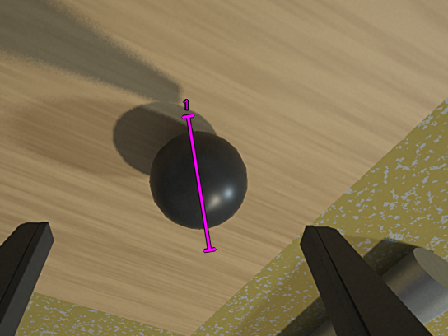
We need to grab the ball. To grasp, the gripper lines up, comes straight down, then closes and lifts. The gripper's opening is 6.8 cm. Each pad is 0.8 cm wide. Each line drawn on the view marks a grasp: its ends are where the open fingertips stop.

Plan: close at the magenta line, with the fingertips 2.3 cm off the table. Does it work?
Yes.
